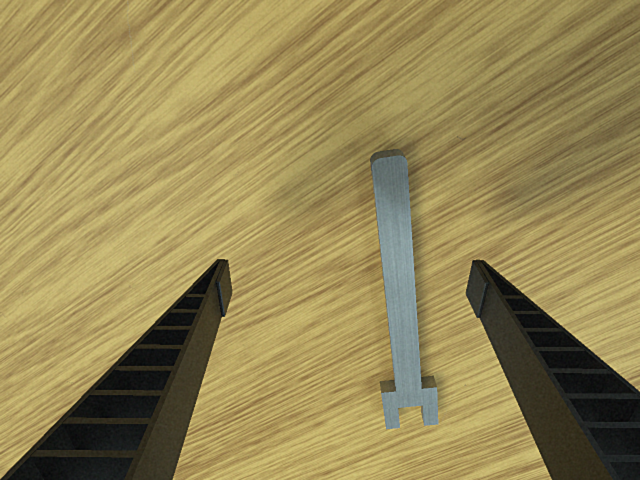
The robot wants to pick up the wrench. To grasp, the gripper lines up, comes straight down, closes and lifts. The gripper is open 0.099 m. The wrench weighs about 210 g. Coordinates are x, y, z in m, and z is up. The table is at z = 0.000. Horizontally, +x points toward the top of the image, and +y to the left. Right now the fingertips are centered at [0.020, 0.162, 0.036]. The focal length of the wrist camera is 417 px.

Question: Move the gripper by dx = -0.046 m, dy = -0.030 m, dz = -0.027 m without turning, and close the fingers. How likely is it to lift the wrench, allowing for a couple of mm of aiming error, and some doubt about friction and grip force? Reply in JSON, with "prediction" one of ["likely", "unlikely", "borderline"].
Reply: {"prediction": "borderline"}

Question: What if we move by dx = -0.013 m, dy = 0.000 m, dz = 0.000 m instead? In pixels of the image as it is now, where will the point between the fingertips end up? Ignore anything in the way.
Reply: [348, 301]

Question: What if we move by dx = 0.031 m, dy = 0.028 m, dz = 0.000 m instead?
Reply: [277, 209]

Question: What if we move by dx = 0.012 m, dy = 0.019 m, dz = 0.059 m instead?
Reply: [291, 363]

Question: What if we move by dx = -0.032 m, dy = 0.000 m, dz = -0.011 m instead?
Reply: [345, 317]

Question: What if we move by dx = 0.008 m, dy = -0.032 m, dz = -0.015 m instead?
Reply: [422, 241]

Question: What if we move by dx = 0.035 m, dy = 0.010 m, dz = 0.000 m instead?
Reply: [326, 200]

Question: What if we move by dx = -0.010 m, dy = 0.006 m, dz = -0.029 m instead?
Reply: [332, 259]
